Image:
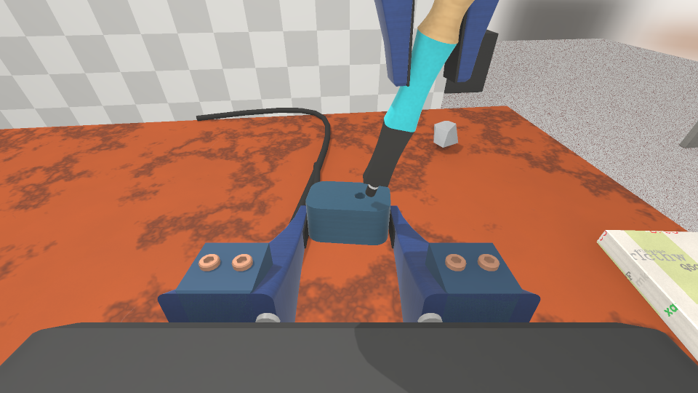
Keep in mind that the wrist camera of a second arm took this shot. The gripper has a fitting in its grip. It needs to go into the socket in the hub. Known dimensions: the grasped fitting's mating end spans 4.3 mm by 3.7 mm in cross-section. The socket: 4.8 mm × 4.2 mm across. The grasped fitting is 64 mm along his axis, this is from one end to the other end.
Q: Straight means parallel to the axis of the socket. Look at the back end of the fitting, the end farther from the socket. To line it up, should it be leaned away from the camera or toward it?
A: Away
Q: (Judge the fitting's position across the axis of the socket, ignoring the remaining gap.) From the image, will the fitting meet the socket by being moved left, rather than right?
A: Yes
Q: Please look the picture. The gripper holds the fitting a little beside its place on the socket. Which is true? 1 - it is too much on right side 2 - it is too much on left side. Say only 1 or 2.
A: 1
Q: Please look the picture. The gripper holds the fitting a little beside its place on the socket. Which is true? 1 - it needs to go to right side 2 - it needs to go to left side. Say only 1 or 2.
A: 2
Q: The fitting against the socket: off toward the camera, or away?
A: toward the camera
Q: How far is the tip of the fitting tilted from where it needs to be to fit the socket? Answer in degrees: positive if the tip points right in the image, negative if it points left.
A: -15°
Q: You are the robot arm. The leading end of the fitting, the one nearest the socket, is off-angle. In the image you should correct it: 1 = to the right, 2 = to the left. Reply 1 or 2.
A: 1
